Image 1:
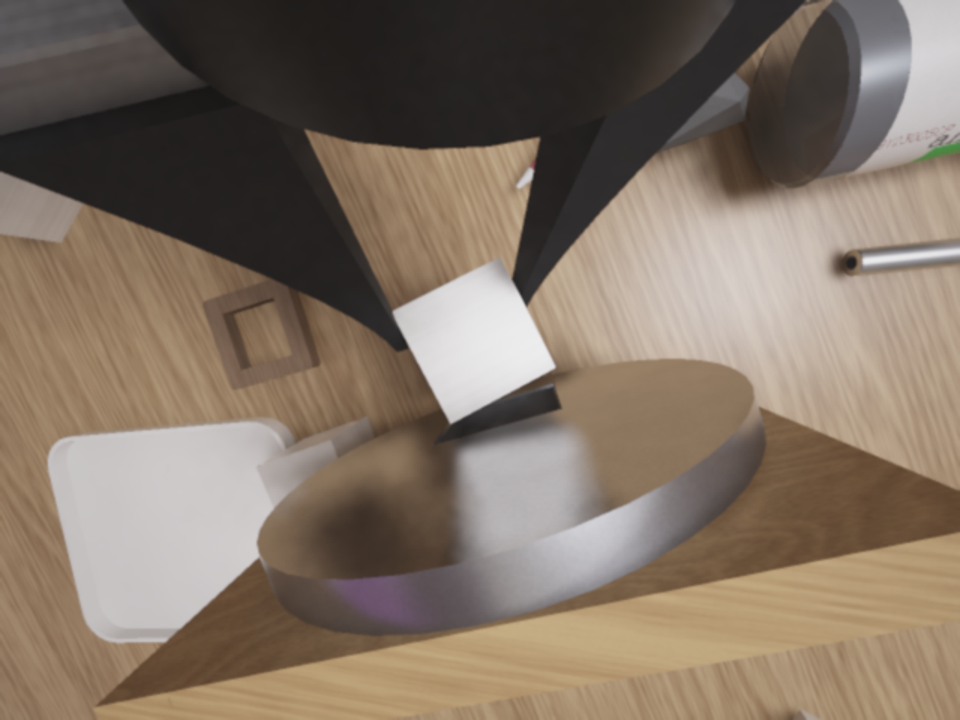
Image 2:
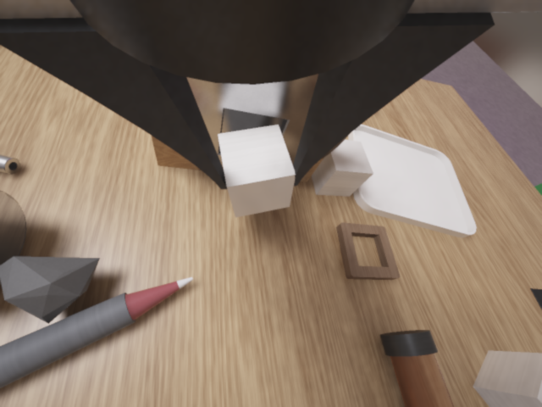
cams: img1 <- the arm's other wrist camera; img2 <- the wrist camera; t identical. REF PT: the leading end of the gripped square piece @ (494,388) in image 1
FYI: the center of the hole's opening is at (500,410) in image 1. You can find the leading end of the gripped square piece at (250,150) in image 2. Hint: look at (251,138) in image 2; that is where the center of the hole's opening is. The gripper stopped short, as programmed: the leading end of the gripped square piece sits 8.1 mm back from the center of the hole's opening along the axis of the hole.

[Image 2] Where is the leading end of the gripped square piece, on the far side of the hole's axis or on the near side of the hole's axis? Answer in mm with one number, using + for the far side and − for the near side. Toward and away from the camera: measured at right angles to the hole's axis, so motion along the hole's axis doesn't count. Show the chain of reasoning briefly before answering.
Image 2: leading end at (250,150), hole at (251,138)
Image 1: leading end at (494,388), hole at (500,410)
Let g be the gap along the axis, d the offset away from image 2's camera, and s the offset to the right in image 2
s ≈ -0.7 mm
In image 2 it looks 8.2 mm out along the axis: 0.7 g + 0.71 d = 8.2
In image 1 it looks 8.7 mm out along the axis: 0.98 g + 0.21 d - 0.02 s = 8.7
Solving: g = 8.1 mm, d = 3.6 mm
Answer: 3.6

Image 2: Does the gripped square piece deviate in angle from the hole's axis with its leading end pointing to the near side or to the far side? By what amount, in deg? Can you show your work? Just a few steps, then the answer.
Leading end at (250,150)
30 mm back along its center line: (258,183)
If it were straight, that would be at (251,184)
The difference has a component of 0.2 px to the far side
At about 0.84 px/mm, that's 0.2 / 0.84 = 0.2 mm
Its tail end leans asin(0.2 / 30) = 0° that way
Answer: 0°

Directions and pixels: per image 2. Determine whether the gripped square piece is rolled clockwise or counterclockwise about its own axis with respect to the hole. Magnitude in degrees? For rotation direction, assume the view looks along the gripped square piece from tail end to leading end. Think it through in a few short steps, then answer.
Across its leading end, its midline runs from (223,154) to (277,145)
Matched to the hole, that would run from (222,149) to (275,150)
So it's rolled about 15° counterclockwise
Answer: 15° counterclockwise
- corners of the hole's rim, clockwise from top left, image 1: (457,412), (551,384), (559,408), (435,443)
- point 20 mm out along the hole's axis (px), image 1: (484,361)
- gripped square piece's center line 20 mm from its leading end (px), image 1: (470,343)
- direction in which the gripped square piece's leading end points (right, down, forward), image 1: [0.46, 0.89, 0.08]
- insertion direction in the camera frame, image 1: [0.31, 0.95, 0.08]
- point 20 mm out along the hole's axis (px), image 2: (251,159)
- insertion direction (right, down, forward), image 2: [-0.07, -0.87, 0.49]
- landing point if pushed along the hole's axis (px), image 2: (250,142)
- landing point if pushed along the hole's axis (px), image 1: (500,408)
